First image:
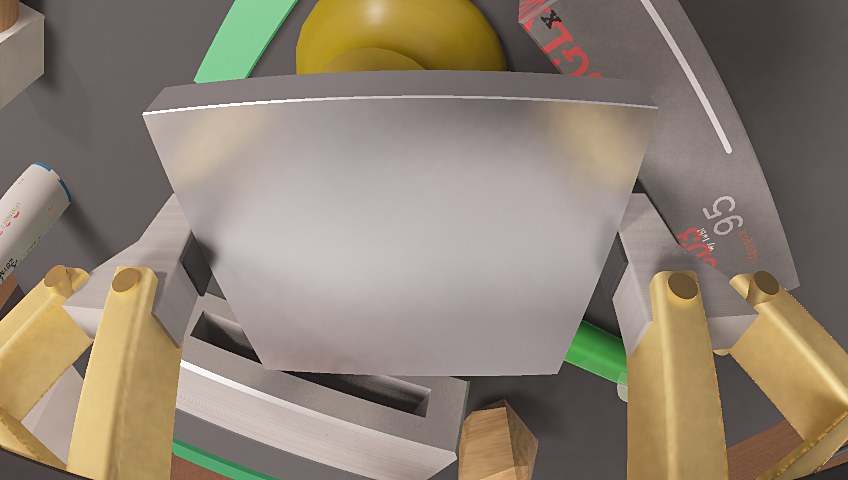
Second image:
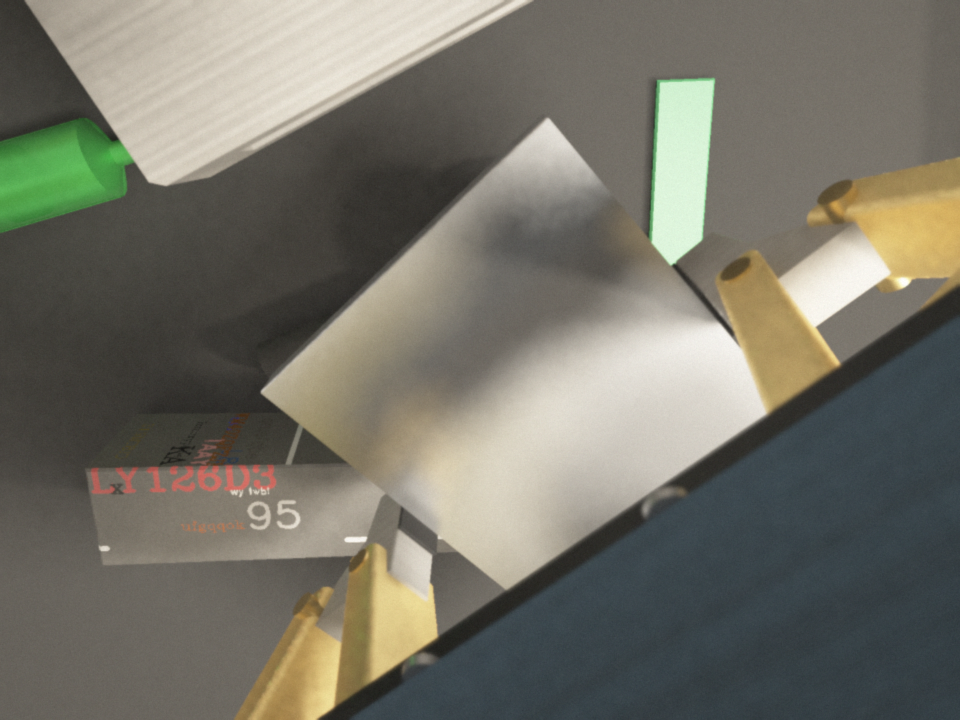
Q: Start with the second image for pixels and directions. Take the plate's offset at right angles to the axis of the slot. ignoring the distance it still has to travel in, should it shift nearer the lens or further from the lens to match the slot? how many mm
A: further from the lens, 3.0 mm
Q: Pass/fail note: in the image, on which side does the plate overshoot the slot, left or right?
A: Left
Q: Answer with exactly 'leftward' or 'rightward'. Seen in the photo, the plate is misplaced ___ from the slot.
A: leftward
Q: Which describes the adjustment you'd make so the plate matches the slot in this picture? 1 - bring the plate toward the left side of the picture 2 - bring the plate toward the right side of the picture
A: 2
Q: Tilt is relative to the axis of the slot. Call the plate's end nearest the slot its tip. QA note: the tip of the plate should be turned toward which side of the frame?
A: Right
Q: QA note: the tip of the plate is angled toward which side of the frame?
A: Left
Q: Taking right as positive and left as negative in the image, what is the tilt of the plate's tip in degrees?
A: -17°
